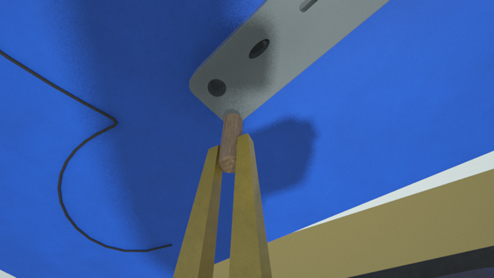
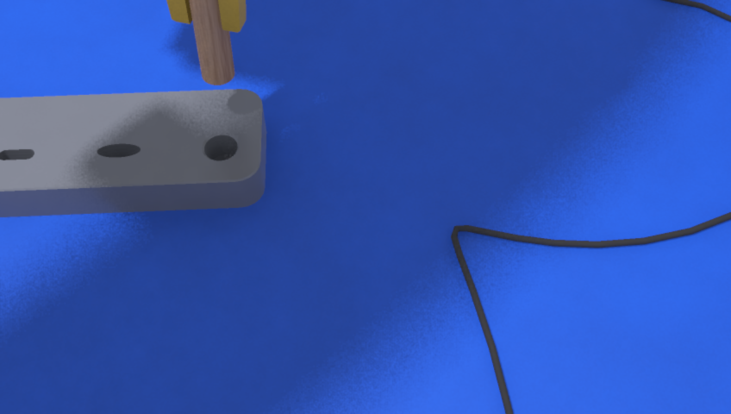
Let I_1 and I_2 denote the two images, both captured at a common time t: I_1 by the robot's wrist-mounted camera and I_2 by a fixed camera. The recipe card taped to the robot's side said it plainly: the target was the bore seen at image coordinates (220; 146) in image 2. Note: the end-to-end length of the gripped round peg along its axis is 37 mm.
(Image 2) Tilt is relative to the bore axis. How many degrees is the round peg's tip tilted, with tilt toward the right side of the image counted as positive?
-2°

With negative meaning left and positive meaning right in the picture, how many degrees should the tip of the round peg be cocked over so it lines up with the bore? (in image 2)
2°

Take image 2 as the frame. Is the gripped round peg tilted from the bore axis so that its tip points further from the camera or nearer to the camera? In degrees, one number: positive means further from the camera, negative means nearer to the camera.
-3

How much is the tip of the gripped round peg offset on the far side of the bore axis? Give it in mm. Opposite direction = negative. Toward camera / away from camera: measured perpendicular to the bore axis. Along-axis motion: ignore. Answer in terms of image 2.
15.4

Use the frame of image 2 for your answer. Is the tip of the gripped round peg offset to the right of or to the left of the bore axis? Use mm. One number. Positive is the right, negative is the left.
4.0

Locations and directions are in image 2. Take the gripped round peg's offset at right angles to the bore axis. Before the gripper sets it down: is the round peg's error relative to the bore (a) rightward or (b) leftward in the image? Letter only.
a
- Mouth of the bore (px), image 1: x=216, y=88
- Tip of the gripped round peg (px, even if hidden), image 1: x=233, y=120
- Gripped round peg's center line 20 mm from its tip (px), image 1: x=231, y=142
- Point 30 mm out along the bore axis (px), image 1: x=209, y=112
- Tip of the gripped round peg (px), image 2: x=218, y=76
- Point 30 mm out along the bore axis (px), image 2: x=205, y=80
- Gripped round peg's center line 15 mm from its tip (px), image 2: x=213, y=39
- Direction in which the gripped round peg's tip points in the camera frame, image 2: [-0.02, 0.64, 0.77]
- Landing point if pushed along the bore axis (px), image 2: x=225, y=109
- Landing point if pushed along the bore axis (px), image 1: x=235, y=107
